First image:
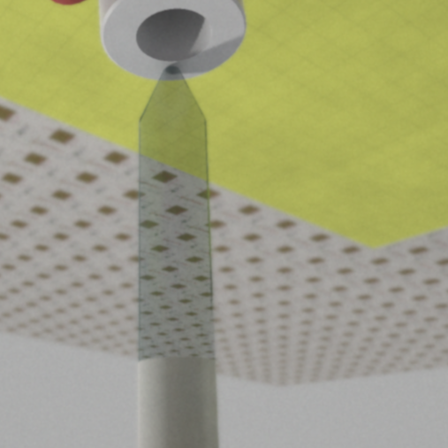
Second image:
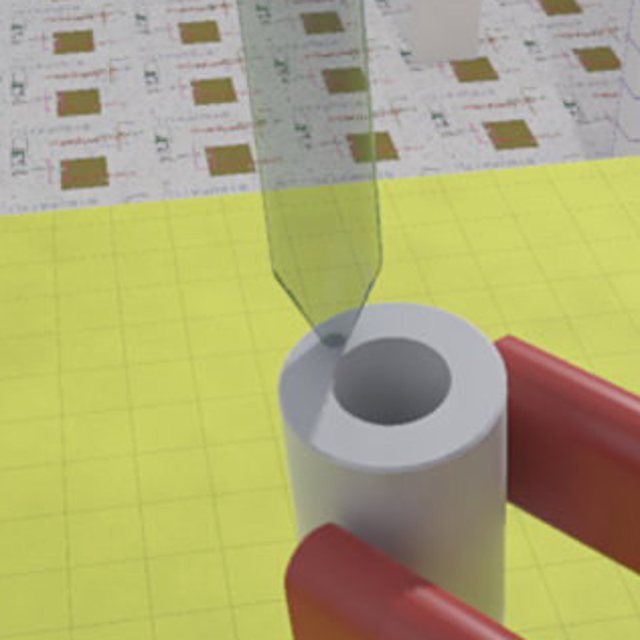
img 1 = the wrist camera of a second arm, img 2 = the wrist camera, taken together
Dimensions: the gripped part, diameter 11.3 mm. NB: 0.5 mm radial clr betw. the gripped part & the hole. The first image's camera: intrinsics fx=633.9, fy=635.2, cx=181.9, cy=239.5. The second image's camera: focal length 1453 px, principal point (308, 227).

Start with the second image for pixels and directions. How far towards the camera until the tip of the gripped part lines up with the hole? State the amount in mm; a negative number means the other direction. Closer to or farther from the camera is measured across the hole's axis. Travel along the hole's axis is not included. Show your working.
The second image: tip at (335, 339), hole at (391, 380)
The first image: tip at (171, 70), hole at (174, 36)
Let g be the gap along the axis, d the offset away from the second image's camera, and s the offset to the right in the second image
s ≈ -5.4 mm
In the second image it looks 4.6 mm out along the axis: 0.68 g + 0.73 d + 0.02 s = 4.6
In the first image it looks -1.0 mm across the axis (right is positive): -0.75 d - 0.67 s = -1.0
Solving: g = 0.3 mm, d = 6.2 mm
Answer: 6.2
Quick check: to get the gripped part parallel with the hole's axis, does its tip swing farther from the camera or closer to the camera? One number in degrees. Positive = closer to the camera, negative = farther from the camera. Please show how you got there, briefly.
If it were straight, the gripped part would be seen about 44° from end-on
It's seen about 50° from end-on
Its rear end leans 50 - 44 = 6° farther from the camera, so its tip points closer to the camera
Answer: -6
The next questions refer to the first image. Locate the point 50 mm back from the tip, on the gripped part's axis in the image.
(177, 365)
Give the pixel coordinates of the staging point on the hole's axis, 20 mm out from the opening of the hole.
(185, 143)
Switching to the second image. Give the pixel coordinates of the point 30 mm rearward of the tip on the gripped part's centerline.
(309, 92)
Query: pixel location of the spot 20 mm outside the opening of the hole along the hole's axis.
(381, 233)
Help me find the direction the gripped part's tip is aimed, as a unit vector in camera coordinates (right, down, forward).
[0.09, 0.81, 0.58]
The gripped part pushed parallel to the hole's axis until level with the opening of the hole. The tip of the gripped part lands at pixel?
(335, 340)
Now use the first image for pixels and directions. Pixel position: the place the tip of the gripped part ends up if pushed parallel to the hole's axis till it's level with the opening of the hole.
(171, 69)
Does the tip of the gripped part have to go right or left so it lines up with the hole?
Right
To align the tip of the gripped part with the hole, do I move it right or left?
Right
